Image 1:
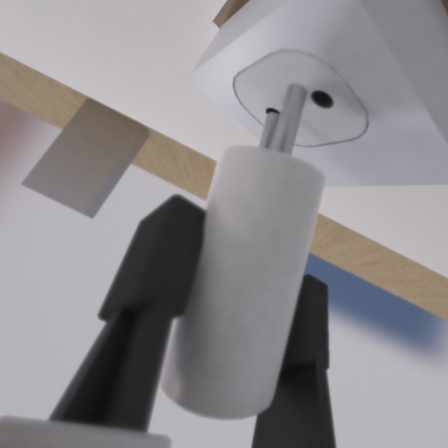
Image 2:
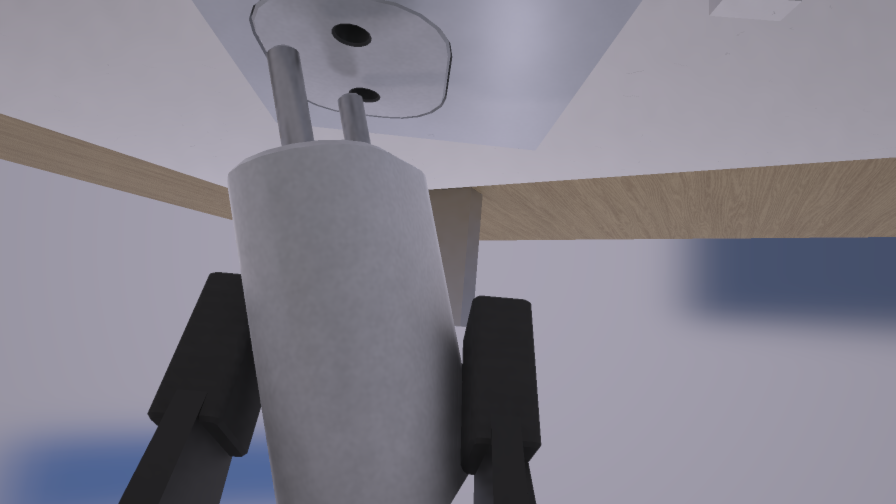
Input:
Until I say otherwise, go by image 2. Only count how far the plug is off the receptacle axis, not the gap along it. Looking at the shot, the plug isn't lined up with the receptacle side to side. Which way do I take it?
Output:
Right

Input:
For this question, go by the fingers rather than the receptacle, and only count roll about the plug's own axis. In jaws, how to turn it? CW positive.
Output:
+20°

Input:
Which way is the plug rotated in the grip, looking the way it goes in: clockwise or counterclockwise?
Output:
counterclockwise

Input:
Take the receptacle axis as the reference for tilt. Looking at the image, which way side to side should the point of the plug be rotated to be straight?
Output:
Right

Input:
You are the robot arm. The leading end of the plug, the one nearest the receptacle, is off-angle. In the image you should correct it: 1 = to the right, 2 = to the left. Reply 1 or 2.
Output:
1

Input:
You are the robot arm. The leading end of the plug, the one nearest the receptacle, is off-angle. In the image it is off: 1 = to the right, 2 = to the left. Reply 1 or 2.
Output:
2

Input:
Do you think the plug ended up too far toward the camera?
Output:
Yes

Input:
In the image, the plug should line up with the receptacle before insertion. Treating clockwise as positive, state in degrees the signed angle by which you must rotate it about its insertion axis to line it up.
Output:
+22°

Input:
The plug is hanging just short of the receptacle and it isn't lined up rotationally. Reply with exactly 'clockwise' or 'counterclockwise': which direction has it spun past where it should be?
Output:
counterclockwise

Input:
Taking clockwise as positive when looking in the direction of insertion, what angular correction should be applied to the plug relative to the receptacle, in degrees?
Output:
22°
